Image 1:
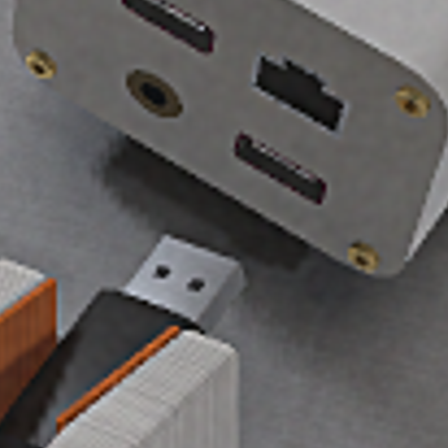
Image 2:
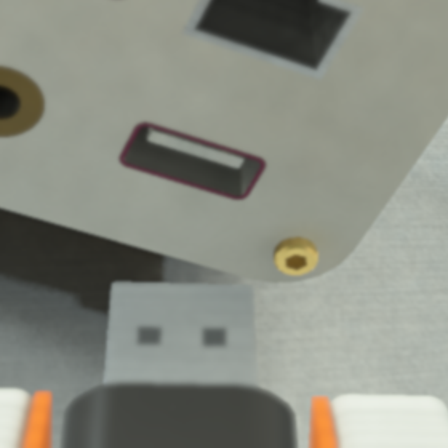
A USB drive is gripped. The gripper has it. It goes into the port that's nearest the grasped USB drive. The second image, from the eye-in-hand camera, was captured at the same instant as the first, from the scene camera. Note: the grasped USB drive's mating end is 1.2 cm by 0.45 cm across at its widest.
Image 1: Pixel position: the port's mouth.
(279, 168)
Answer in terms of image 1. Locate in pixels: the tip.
(206, 258)
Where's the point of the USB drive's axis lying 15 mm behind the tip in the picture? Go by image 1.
(144, 341)
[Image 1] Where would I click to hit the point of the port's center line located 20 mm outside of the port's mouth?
(199, 276)
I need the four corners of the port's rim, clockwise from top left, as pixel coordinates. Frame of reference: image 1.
(241, 134), (323, 183), (318, 203), (236, 154)
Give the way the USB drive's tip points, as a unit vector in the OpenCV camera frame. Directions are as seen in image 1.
[0.57, -0.70, 0.43]
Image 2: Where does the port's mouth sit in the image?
(192, 161)
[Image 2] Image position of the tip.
(182, 299)
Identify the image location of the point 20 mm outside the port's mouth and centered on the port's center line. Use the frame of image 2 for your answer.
(190, 327)
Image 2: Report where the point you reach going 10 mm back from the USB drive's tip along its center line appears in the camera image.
(180, 399)
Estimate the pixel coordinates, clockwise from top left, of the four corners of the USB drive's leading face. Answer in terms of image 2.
(112, 280), (253, 283), (250, 318), (112, 315)
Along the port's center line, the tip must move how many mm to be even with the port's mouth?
17.2 mm
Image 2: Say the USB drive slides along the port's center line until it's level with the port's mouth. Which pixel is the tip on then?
(185, 160)
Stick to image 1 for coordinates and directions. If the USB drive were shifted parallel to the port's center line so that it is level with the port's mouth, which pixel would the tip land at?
(274, 166)
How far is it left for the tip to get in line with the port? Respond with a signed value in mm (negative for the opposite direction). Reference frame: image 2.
-0.8
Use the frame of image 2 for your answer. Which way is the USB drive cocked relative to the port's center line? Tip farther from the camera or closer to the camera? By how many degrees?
0°
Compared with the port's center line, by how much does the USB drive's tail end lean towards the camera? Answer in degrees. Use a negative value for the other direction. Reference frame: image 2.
0
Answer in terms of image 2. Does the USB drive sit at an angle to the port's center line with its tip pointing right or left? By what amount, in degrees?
0°
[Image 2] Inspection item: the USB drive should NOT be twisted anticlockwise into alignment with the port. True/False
True
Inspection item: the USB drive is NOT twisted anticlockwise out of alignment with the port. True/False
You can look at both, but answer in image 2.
False
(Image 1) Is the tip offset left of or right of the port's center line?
left
